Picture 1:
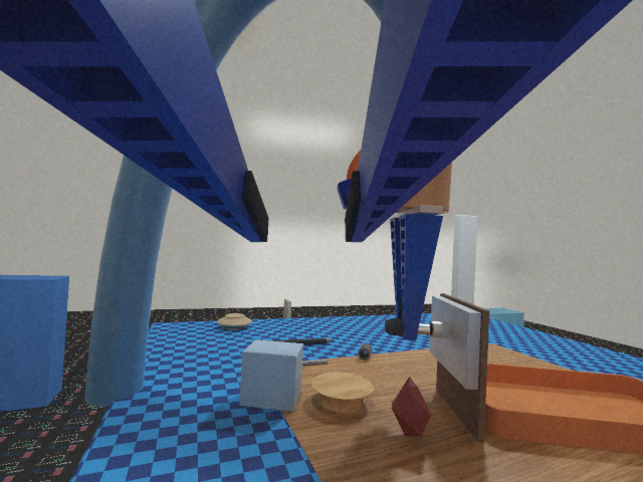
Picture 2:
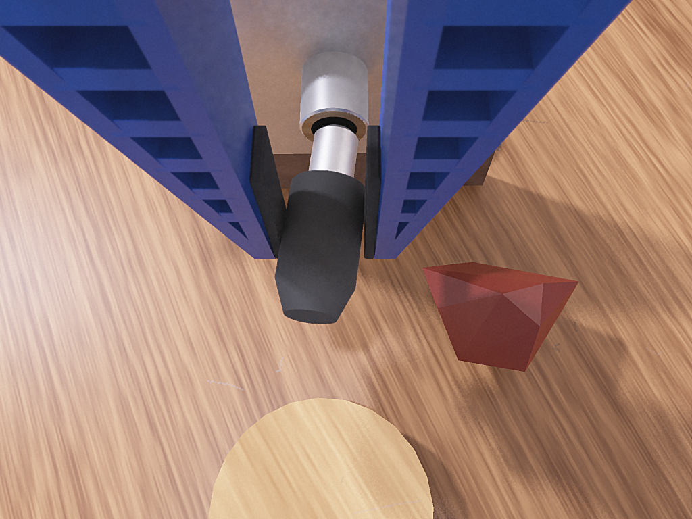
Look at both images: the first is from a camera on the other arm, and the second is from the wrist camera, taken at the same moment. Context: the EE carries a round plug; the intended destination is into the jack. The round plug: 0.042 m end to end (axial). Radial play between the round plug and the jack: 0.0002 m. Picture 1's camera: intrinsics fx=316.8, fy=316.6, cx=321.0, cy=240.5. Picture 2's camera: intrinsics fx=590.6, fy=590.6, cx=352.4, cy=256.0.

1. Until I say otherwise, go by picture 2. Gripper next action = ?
Tilt the round plug's back end 6.7° to the right, pivoting on its leading end. Move the round plug 0.001 m to the left and 0.001 m nearer to the camera. Then slide it straight in.
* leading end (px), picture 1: x=430, y=330
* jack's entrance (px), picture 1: x=430, y=329
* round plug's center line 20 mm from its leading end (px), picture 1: x=408, y=328
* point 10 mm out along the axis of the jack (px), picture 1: x=420, y=328
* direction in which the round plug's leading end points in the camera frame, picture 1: [0.99, 0.05, -0.14]
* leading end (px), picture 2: x=337, y=133
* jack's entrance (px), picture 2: x=334, y=129
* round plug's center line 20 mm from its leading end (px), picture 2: x=325, y=214
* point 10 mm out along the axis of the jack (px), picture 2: x=333, y=169
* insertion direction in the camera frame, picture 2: [0.00, -0.94, 0.35]
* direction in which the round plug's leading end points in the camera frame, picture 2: [0.12, -0.93, 0.35]
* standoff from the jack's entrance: 0.001 m
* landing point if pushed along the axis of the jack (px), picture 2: x=337, y=131
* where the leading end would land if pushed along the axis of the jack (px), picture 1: x=431, y=330
